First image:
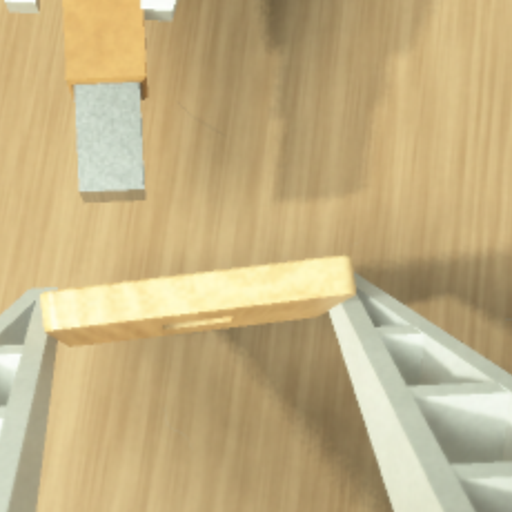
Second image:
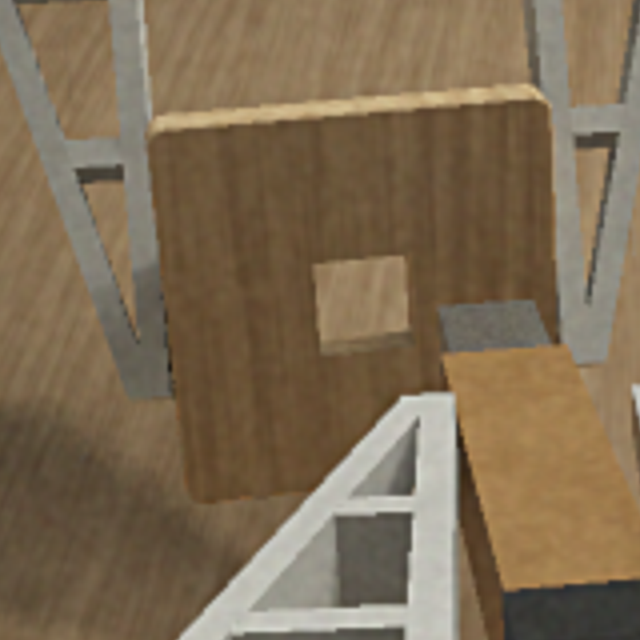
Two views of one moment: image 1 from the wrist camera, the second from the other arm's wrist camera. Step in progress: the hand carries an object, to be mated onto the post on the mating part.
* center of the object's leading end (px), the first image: [192, 288]
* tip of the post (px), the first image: [113, 196]
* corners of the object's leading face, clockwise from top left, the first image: [38, 292], [354, 253], [313, 286], [66, 316]
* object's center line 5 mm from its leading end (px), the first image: [196, 320]
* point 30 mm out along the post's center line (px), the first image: [122, 388]
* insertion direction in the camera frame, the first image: [-0.05, -1.00, 0.03]
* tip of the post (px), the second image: [487, 347]
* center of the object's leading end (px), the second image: [365, 305]
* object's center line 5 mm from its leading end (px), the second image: [359, 291]
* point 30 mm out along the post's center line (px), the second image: [458, 259]
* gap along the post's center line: 15.1 mm
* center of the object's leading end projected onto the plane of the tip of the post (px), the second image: [374, 353]
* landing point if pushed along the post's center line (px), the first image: [188, 192]

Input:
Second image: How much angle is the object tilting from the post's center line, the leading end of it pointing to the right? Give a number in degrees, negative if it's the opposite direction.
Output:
+4

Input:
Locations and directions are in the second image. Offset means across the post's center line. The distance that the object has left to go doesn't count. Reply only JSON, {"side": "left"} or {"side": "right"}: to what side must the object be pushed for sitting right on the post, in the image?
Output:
{"side": "right"}

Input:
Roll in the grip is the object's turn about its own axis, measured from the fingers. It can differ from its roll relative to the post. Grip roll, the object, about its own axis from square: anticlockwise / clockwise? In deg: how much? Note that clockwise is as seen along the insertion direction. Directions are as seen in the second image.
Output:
0°

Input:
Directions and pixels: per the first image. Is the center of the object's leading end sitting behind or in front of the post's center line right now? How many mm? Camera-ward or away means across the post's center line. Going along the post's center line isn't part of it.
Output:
in front, 0.5 mm

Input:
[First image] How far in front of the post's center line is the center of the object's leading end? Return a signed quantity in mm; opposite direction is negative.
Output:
+0.5

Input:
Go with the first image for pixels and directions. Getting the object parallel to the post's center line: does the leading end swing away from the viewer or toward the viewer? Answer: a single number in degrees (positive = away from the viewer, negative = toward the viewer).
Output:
0
